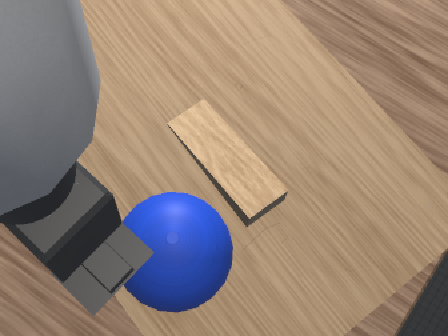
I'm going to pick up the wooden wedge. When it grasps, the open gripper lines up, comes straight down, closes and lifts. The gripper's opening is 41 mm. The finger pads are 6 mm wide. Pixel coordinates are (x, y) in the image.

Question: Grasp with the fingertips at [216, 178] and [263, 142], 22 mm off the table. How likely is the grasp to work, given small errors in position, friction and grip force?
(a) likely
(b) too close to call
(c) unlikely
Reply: c
